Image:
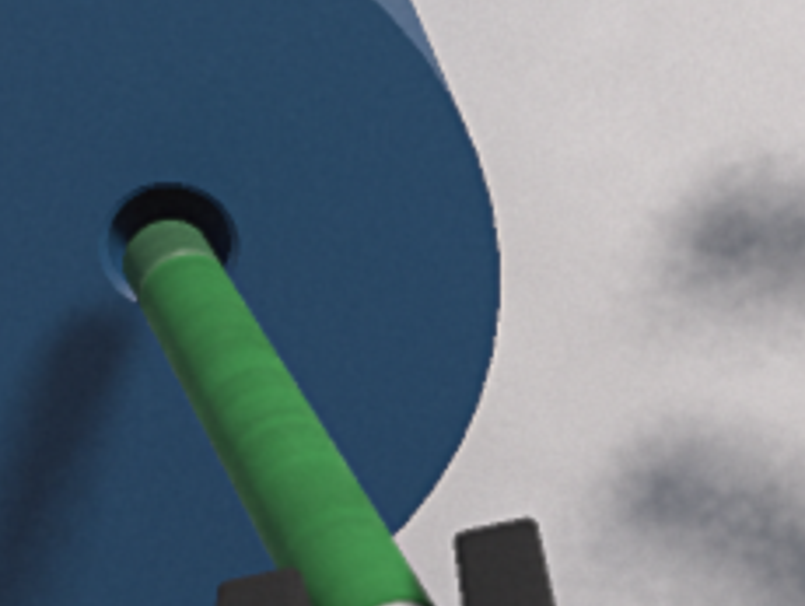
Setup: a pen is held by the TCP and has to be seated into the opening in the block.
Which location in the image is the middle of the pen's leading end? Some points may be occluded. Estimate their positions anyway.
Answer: [163, 255]

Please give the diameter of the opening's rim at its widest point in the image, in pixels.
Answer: 124 px

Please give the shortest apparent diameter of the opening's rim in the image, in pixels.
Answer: 111 px

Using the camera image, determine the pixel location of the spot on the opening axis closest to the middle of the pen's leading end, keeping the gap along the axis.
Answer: [166, 284]

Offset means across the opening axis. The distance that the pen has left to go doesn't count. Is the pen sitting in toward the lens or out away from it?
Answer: in

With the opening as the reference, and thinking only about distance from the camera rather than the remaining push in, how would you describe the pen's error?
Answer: Closer to the camera than the target

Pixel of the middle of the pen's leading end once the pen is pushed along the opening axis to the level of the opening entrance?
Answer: [165, 219]

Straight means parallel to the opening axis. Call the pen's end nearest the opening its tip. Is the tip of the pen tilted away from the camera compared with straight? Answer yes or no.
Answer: no

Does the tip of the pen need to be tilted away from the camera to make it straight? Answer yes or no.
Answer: yes

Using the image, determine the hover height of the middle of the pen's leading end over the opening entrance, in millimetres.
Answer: 10 mm

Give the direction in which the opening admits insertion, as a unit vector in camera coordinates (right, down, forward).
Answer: [-0.14, -0.40, 0.91]

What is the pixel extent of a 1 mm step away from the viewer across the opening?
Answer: 7.9

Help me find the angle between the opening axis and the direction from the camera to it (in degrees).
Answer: 24 degrees

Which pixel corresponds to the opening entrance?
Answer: [169, 246]

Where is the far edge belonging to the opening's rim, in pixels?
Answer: [165, 301]

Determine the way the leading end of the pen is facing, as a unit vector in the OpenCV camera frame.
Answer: [-0.41, -0.45, 0.80]

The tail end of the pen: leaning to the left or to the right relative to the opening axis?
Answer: Right

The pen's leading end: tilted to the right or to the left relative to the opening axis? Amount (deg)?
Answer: Left, 17 degrees
